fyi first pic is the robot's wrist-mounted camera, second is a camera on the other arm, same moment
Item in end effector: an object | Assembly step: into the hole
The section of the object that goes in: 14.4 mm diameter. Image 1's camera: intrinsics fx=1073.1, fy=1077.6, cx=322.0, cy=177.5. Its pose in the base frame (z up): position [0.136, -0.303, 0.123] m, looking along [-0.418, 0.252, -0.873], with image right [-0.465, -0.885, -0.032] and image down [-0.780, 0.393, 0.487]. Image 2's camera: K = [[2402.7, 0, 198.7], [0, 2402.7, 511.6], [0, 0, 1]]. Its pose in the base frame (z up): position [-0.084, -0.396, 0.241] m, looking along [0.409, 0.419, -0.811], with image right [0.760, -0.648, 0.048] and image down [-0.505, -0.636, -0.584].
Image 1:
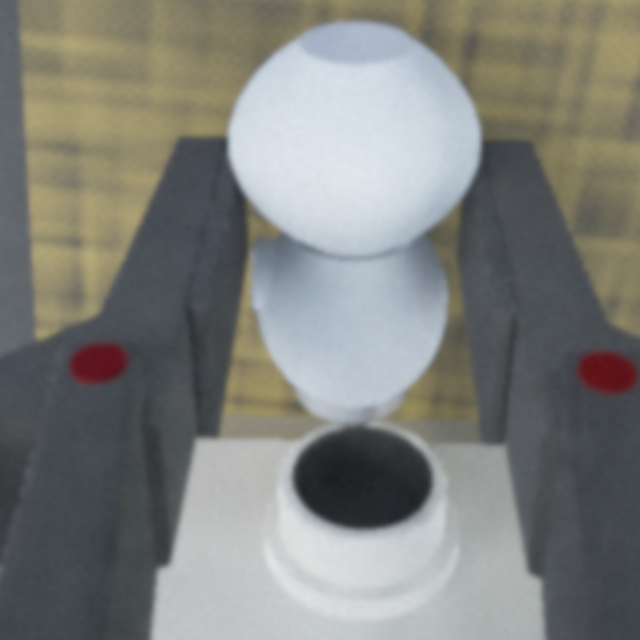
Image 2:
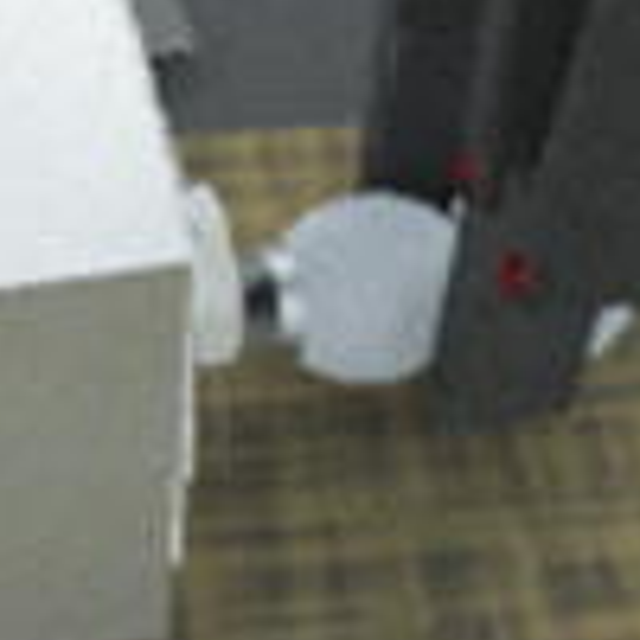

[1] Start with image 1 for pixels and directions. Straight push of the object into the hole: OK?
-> Not yet. Shift the object 1.6 mm right and 8.9 mm to the near side. Then slide it straight in.
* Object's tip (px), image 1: (350, 408)
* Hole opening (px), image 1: (362, 475)
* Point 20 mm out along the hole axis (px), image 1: (365, 346)
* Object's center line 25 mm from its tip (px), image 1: (352, 245)
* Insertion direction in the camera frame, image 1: [0.00, 0.87, 0.49]
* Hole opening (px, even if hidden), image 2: (220, 273)
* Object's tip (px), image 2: (236, 308)
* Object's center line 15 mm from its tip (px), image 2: (354, 291)
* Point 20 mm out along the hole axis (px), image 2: (381, 250)
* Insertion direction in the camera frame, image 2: [-0.97, 0.15, -0.17]
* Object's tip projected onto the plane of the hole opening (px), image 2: (213, 311)
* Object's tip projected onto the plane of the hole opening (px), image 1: (350, 425)
